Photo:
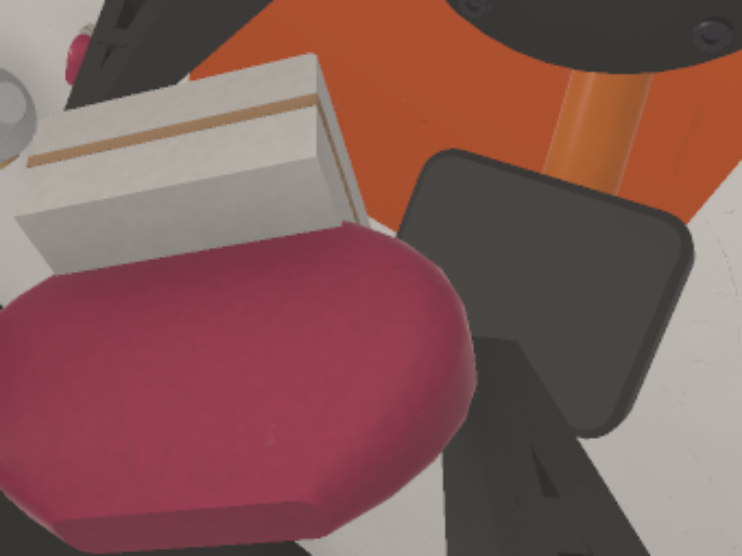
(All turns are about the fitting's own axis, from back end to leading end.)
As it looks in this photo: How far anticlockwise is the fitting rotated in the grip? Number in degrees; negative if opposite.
+22
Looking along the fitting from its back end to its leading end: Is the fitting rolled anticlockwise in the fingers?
Yes
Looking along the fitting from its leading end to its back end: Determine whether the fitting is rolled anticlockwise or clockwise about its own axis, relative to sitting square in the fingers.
Clockwise
